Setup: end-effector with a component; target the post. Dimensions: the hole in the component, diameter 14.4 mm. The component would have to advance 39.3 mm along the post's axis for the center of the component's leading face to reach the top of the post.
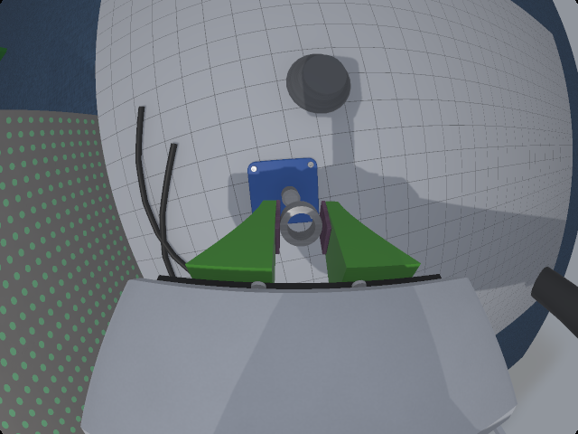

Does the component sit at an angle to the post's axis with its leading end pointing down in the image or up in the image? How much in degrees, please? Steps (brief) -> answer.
Leading end at [299, 219]
10 mm back along its center line: [300, 225]
If it were straight, that would be at [301, 225]
The difference has a component of 0.1 px up in the image
At about 1.86 px/mm, that's 0.1 / 1.86 = 0.1 mm
Its back end leans asin(0.1 / 10) = 1° that way, so its leading end points down in the image
Answer: 1° down

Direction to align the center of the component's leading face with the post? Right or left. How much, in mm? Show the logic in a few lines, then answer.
Leading end at [299, 219], post at [291, 199]
Gap along the axis ≈ 39.3 mm
Pushed straight on, it lands at [293, 203]
Its miss has a component of 2.5 px right
Scale that way ≈ 1.39 px/mm
Offset = 2.5 / 1.39 = 1.8 mm
Answer: 1.8 mm left

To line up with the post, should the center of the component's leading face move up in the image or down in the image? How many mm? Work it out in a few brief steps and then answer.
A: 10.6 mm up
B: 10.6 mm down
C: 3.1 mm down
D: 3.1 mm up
Leading end at [299, 219], post at [291, 199]
Gap along the axis ≈ 39.3 mm
Pushed straight on, it lands at [293, 203]
Its miss has a component of 4.2 px down in the image
Scale that way ≈ 1.36 px/mm
Offset = 4.2 / 1.36 = 3.1 mm
Answer: D

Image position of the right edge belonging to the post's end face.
[297, 199]

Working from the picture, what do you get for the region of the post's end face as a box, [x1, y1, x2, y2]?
[284, 192, 297, 205]

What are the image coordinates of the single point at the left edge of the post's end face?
[284, 199]

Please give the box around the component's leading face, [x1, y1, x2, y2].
[280, 200, 318, 237]

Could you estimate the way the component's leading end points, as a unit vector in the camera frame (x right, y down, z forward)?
[-0.02, -0.29, 0.96]

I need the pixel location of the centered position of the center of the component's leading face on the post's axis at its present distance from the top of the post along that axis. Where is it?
[296, 214]
